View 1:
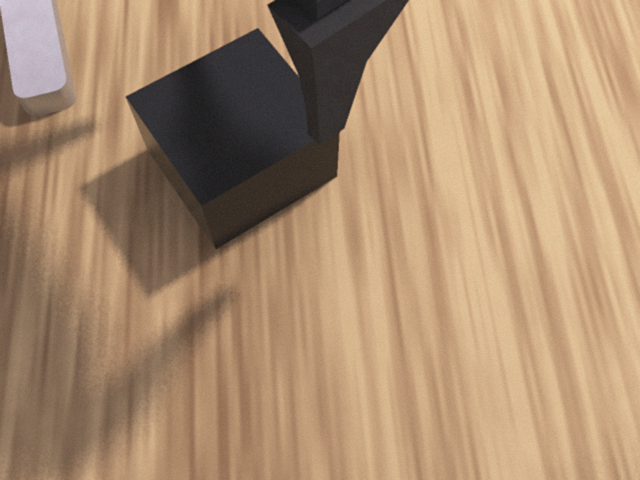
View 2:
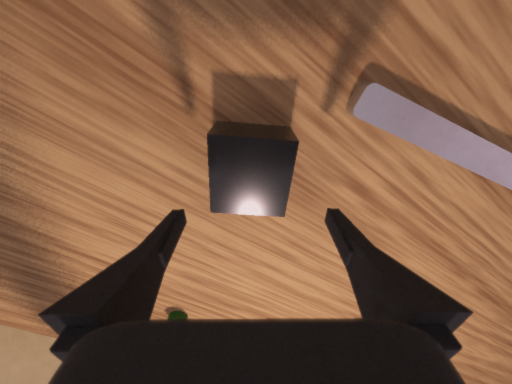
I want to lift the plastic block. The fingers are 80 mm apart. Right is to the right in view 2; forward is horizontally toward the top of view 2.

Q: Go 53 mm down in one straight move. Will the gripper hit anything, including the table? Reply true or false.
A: false
